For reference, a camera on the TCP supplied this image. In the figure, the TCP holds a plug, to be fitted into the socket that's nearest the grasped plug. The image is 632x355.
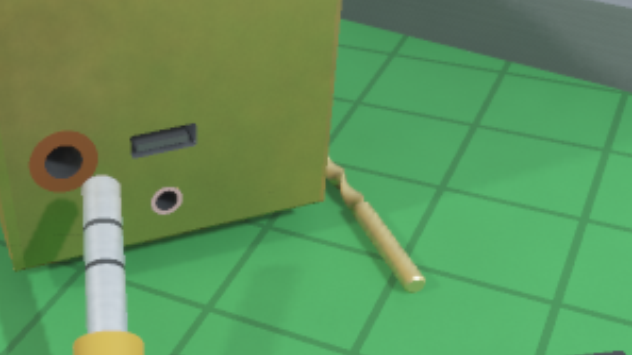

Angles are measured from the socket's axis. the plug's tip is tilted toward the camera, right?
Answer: yes
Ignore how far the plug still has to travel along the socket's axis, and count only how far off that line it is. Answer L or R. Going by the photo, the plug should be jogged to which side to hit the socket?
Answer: L
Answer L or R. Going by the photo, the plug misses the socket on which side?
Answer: R
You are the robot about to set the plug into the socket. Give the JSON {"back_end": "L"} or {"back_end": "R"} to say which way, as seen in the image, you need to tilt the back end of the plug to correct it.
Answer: {"back_end": "R"}
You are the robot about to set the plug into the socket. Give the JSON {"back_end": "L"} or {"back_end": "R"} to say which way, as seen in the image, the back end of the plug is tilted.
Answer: {"back_end": "L"}
